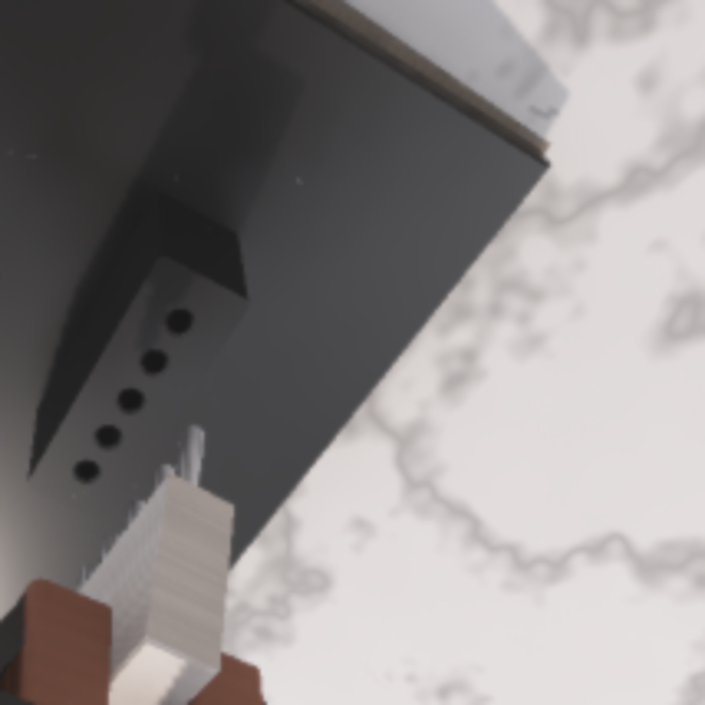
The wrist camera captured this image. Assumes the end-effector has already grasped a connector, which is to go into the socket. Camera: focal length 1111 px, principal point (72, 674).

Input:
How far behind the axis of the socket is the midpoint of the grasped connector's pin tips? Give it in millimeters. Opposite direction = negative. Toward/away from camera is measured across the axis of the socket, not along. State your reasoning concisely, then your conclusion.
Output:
Leading end at (137, 508), socket at (130, 401)
Gap along the axis ≈ 18.5 mm
Pushed straight in, it lands at (137, 407)
Its miss has a component of 6.1 px away from the viewer
Scale that way ≈ 8.29 px/mm
Offset = 6.1 / 8.29 = 0.7 mm
Final answer: 0.7
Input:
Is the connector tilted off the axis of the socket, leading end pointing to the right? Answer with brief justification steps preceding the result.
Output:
Leading end at (137, 508)
10 mm back along its center line: (125, 580)
If it were straight, that would be at (137, 573)
The difference has a component of 12.3 px to the left
At about 11.21 px/mm, that's 12.3 / 11.21 = 1.1 mm
Its rear end leans asin(1.1 / 10) = 6° that way, so its leading end points to the right
Final answer: Yes
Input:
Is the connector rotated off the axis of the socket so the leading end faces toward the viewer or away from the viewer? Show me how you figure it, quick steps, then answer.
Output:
Leading end at (137, 508)
10 mm back along its center line: (125, 580)
If it were straight, that would be at (137, 573)
The difference has a component of 7.8 px away from the viewer
At about 8.75 px/mm, that's 7.8 / 8.75 = 0.9 mm
Its rear end leans asin(0.9 / 10) = 5° that way, so its leading end points toward the viewer
Final answer: Toward
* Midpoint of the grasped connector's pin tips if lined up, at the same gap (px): (129, 501)
